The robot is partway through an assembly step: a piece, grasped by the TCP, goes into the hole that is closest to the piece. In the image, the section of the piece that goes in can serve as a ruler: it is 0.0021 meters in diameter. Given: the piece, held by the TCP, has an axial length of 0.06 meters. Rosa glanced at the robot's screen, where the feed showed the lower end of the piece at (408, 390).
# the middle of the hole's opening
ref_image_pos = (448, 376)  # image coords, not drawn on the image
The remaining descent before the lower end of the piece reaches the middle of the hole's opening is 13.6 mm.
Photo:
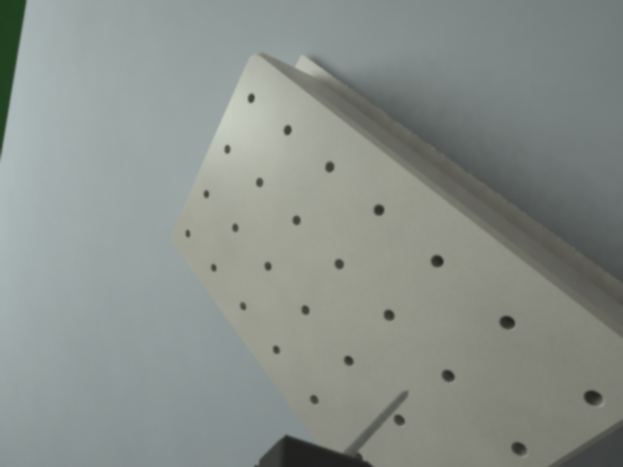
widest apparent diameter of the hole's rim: 14 px
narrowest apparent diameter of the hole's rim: 11 px
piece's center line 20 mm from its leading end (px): (377, 423)
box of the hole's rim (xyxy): [442, 370, 454, 382]
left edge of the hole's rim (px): (442, 374)
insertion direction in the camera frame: [0.59, -0.06, 0.80]
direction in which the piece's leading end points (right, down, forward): [0.59, -0.05, 0.81]
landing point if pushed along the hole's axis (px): (424, 373)
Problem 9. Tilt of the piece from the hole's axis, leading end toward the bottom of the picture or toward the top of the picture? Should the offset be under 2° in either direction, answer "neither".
neither
